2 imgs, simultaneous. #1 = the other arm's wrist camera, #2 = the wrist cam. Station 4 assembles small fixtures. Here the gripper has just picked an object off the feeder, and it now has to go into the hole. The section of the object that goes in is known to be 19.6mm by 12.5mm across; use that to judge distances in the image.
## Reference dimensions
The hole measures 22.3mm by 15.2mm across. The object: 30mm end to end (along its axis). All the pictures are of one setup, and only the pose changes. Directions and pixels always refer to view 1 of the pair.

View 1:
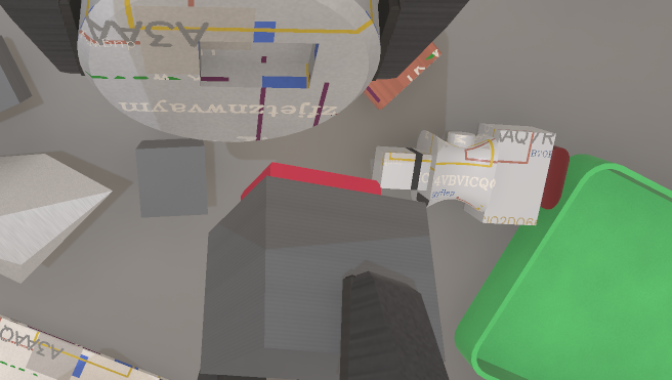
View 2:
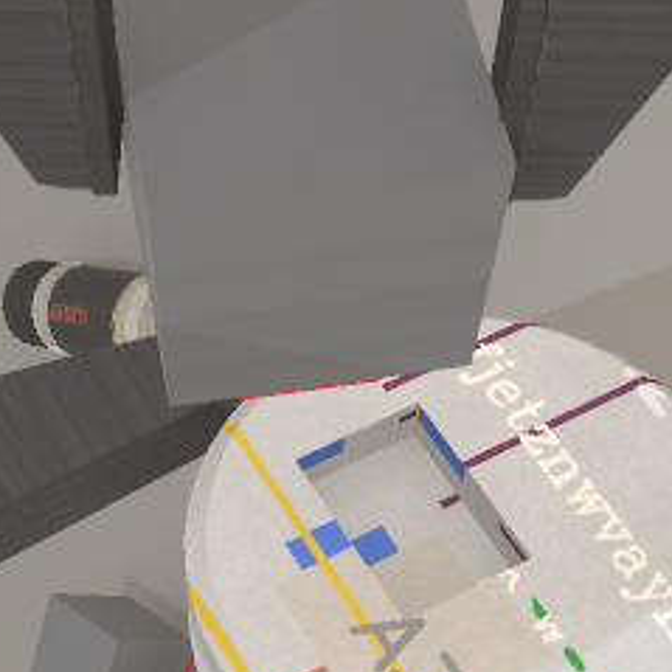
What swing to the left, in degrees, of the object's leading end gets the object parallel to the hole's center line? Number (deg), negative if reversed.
0
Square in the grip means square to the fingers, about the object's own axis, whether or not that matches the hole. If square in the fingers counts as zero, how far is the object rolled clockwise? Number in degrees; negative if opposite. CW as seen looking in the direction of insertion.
-12
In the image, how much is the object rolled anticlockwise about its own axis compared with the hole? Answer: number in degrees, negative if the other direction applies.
-20
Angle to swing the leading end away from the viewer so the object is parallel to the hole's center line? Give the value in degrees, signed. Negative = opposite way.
0

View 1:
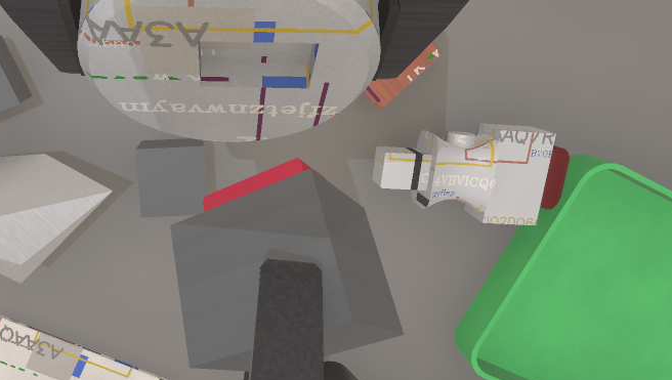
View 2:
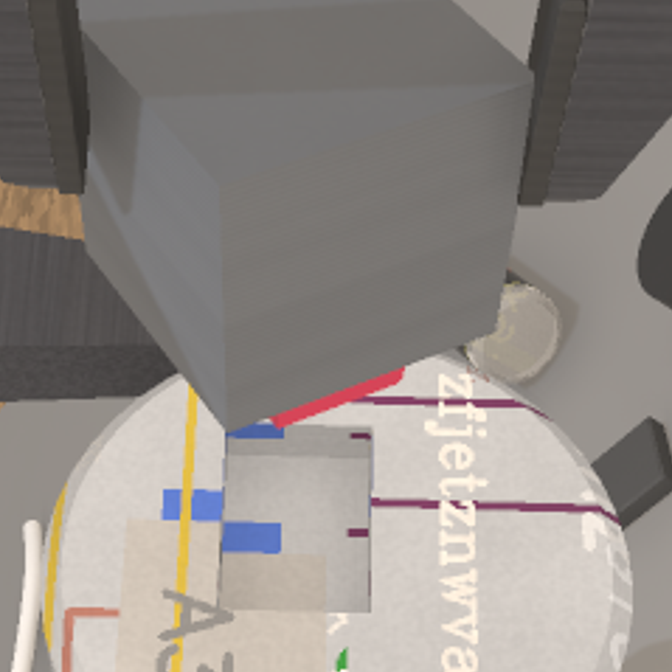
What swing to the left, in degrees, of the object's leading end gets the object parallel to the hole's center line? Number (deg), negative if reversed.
-12
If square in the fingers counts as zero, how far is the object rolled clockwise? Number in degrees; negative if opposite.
-31
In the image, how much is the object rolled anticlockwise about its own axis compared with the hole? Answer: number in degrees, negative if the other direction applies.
31

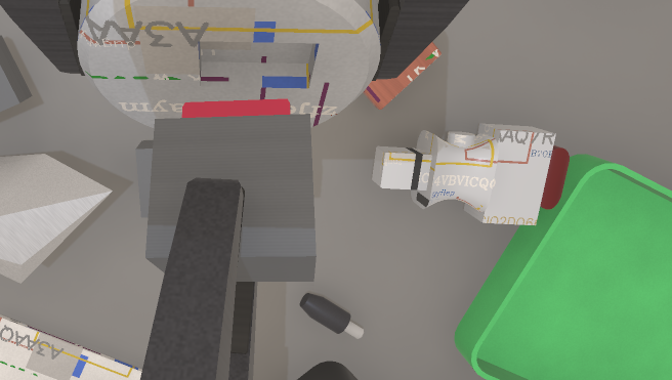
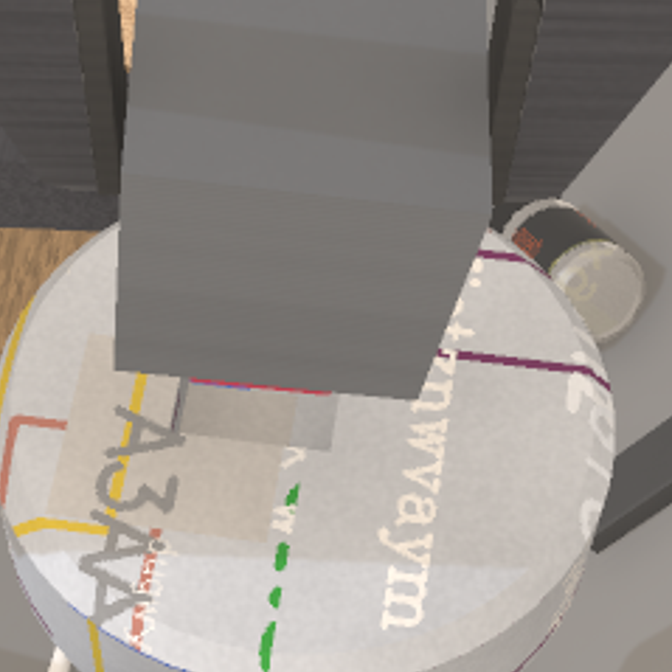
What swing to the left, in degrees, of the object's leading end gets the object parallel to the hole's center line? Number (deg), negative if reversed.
0
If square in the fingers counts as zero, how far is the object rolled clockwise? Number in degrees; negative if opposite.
0
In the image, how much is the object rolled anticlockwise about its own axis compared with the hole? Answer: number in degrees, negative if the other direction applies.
7
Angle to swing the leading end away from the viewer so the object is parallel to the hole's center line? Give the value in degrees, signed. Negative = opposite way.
7

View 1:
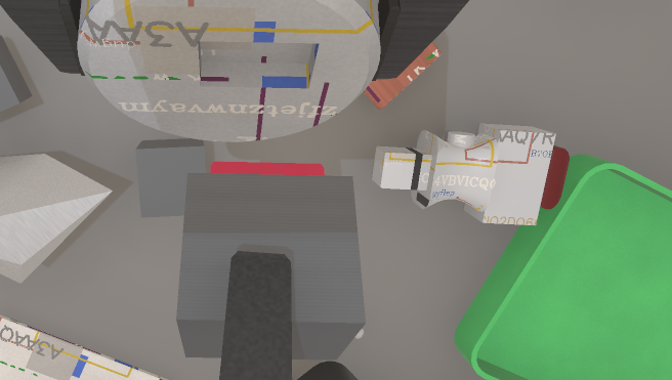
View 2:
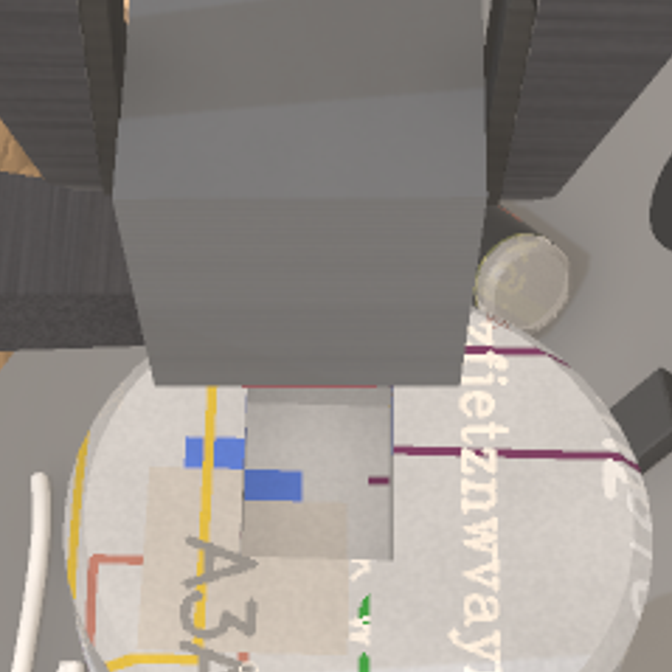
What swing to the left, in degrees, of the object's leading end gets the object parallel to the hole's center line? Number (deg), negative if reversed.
0
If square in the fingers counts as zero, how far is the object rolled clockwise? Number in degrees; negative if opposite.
0
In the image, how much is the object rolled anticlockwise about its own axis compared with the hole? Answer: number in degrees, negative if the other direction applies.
0
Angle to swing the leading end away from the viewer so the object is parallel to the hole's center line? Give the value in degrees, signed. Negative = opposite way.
-3

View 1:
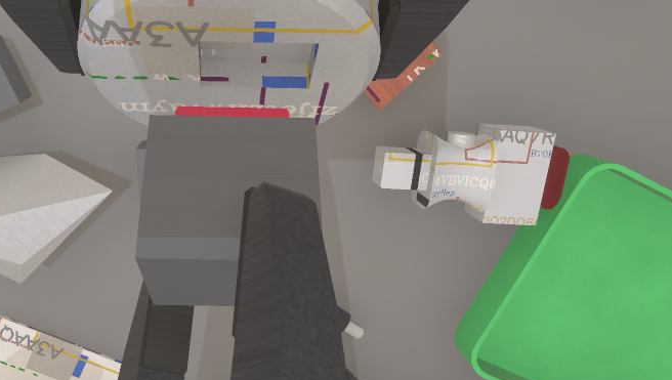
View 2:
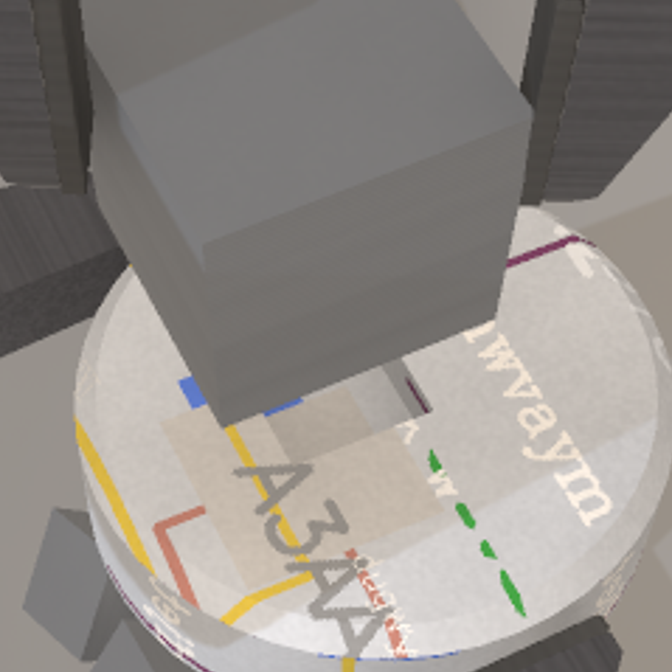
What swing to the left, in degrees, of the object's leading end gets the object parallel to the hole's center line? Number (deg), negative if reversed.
0
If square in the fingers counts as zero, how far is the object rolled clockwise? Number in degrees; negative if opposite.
-27
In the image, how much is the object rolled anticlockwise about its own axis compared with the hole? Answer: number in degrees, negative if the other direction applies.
0
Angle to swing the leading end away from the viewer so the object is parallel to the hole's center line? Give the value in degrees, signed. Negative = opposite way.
-1
